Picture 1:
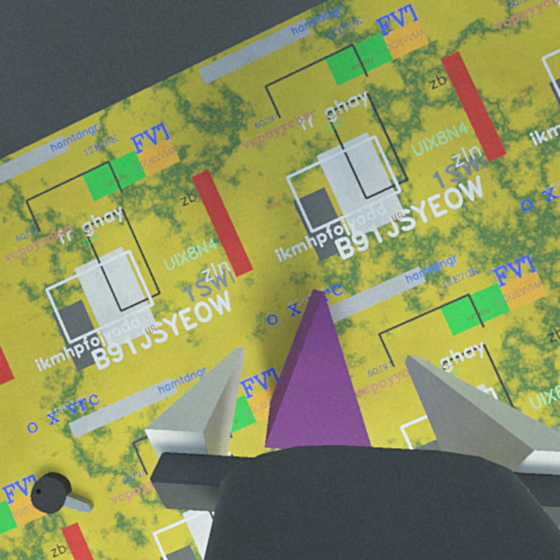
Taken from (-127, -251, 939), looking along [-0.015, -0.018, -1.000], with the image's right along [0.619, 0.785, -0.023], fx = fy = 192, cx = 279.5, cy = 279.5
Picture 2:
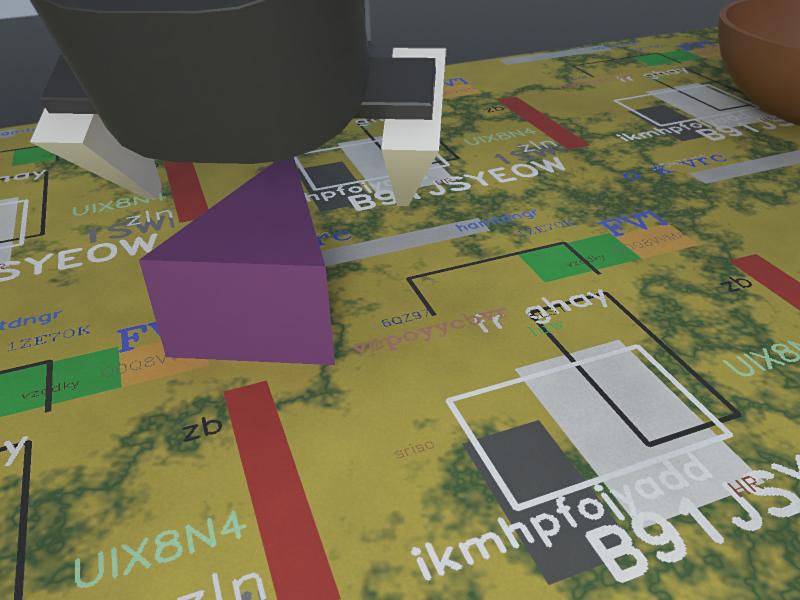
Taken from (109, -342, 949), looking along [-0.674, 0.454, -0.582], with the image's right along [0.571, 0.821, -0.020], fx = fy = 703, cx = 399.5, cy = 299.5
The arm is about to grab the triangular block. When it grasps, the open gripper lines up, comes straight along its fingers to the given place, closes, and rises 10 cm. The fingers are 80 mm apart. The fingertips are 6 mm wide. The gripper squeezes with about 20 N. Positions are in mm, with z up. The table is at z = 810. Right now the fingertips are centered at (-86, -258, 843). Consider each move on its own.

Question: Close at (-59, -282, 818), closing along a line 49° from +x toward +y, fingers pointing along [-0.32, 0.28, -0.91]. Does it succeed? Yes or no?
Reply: Yes

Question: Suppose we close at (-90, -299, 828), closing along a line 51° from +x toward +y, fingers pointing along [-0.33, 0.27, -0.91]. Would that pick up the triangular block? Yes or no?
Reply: No

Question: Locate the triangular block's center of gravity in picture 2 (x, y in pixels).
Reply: (262, 266)

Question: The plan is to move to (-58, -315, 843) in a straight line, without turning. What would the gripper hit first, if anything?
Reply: The triangular block

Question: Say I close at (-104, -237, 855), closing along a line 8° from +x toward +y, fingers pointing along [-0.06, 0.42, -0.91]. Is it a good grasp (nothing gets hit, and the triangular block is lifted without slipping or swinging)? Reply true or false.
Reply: false

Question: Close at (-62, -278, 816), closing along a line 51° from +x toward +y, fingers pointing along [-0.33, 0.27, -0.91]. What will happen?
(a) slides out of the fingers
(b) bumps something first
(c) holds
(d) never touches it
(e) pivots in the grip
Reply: c

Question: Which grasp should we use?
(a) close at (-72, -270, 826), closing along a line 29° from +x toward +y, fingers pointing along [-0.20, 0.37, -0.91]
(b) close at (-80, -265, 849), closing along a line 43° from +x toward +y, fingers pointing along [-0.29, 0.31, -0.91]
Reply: (a)

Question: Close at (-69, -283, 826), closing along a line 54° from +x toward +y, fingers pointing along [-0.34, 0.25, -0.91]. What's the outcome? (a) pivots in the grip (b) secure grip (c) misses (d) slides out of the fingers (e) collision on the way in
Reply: b

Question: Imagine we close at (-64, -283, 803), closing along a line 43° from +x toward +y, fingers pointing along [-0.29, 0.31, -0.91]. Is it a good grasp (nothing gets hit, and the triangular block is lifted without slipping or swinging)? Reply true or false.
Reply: false

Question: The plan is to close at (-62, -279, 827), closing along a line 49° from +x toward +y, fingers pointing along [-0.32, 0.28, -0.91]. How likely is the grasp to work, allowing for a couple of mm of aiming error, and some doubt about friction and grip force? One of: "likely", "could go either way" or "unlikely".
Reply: likely
